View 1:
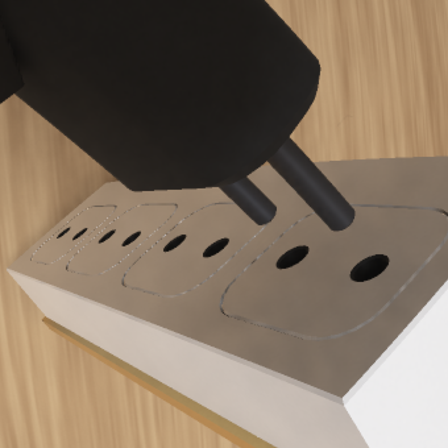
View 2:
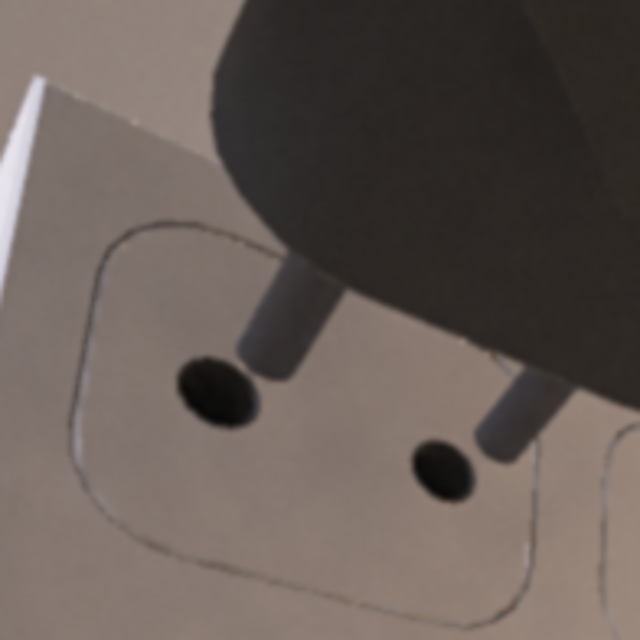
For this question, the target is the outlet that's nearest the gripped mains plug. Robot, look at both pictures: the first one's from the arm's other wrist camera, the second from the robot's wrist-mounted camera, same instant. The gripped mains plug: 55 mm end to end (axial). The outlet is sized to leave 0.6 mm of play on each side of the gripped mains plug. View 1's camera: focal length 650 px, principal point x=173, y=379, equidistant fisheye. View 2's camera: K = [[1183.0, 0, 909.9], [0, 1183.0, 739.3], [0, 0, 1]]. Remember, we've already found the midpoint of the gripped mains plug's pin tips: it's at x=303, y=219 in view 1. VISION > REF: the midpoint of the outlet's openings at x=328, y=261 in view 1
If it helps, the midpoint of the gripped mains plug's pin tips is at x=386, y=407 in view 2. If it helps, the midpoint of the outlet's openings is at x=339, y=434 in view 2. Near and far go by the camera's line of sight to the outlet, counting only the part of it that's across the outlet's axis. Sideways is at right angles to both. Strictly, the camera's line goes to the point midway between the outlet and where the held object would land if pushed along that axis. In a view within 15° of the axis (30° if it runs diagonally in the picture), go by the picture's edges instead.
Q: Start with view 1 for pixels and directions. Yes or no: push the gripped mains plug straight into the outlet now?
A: No. Swing the gripped mains plug's rear end 11° to the right and 7° further from the camera, pivoting on its leading end. Move the gripped mains plug 1.0 mm nearer to the camera. Then guide it straight in.
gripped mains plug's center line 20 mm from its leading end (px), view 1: x=214, y=128
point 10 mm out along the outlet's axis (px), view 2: x=388, y=386
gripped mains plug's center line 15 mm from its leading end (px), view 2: x=471, y=289
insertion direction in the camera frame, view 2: [-0.72, 0.22, 0.66]
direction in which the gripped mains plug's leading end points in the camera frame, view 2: [-0.69, 0.44, 0.58]
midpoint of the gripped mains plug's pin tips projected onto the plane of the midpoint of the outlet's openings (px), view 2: x=348, y=444
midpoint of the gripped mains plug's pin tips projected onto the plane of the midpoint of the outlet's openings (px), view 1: x=327, y=259
